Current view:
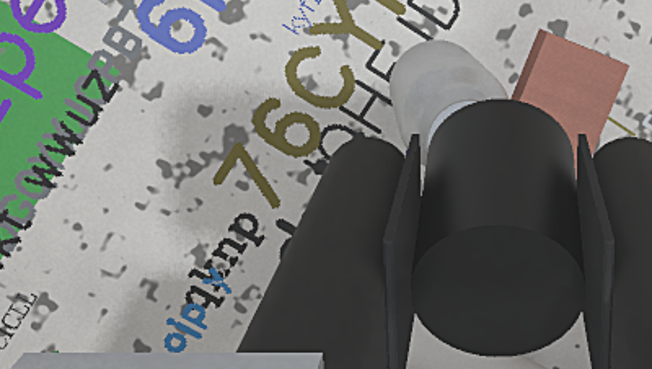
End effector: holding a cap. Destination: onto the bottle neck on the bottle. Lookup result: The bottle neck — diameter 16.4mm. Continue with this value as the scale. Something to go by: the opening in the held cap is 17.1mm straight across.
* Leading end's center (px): (500, 160)
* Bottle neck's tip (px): (470, 142)
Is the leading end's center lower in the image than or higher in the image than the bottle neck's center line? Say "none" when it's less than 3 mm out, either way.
Higher
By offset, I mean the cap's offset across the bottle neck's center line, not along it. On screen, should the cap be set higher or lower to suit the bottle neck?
lower
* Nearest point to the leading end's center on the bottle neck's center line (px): (502, 197)
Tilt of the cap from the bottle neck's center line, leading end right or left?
Right
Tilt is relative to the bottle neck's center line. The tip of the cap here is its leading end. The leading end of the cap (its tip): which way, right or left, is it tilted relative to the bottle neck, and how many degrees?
Right, 9°
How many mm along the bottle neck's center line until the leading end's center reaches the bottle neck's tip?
Unclear from nearly end-on: about 28 to 48 mm. A look from the side would help.
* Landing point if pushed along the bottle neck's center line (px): (467, 113)
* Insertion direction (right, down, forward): [-0.15, -0.17, 0.97]
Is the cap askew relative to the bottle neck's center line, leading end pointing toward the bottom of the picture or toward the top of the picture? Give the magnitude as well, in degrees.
Up, 22 deg
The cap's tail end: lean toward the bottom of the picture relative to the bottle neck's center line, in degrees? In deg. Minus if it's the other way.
22
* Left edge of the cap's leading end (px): (427, 156)
